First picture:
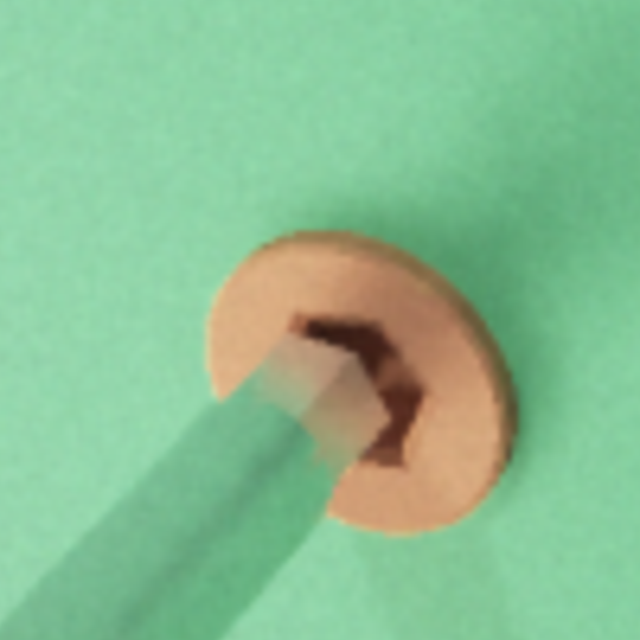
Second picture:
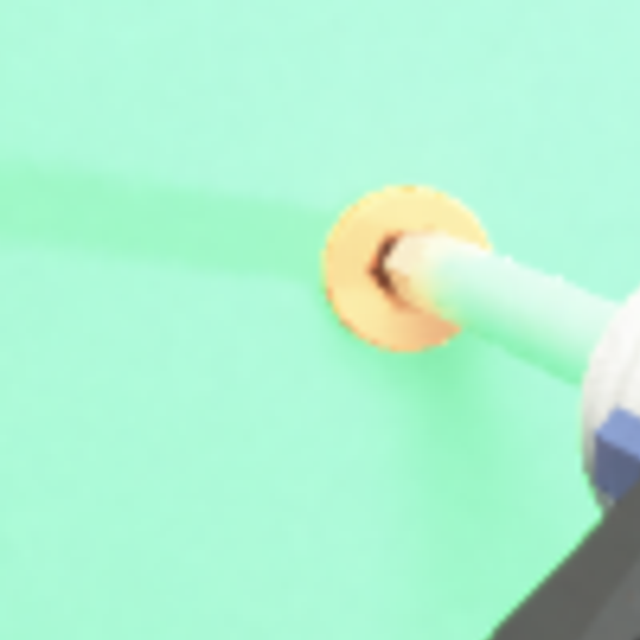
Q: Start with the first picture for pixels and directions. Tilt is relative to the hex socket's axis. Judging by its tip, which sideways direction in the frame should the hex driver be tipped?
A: Left

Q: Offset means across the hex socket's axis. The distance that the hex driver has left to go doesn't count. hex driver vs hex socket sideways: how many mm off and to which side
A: 1.0 mm, left

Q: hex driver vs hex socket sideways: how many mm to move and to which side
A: 1.0 mm, right

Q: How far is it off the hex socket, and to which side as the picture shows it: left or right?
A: 1.0 mm to the left

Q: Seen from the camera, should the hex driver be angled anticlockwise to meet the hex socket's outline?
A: Yes
